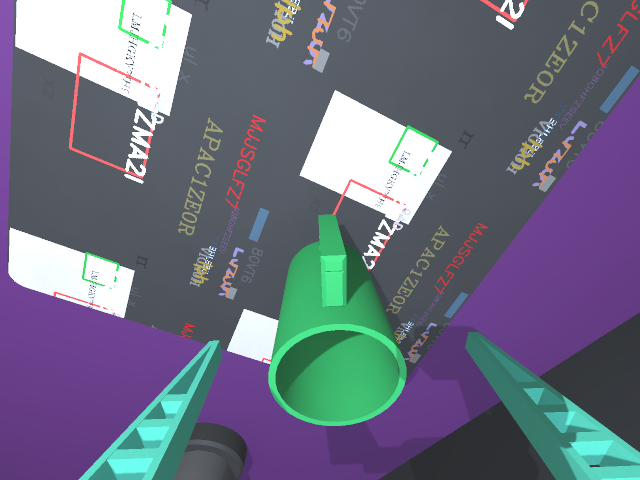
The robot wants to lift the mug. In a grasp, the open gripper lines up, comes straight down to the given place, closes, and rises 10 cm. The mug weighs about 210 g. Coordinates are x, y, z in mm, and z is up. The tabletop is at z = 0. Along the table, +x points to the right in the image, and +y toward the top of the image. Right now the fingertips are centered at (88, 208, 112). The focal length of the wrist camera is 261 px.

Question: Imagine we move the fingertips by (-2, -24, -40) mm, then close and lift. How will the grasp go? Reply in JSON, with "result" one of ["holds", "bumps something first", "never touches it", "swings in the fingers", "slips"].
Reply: {"result": "holds"}

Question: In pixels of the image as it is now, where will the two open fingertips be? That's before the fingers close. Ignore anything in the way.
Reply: (244, 329) and (418, 323)

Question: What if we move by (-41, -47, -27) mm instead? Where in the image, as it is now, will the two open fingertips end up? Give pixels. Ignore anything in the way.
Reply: (177, 376) and (356, 370)

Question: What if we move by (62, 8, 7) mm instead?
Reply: (372, 343) and (636, 335)

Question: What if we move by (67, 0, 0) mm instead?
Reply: (379, 345) and (620, 337)

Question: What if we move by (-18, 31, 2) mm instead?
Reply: (158, 286) and (440, 278)

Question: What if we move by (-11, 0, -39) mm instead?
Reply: (223, 296) and (409, 290)

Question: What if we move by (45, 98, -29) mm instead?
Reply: (326, 95) and (590, 89)

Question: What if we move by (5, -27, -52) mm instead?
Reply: (261, 319) and (422, 314)

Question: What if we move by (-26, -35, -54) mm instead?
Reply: (215, 328) and (372, 323)
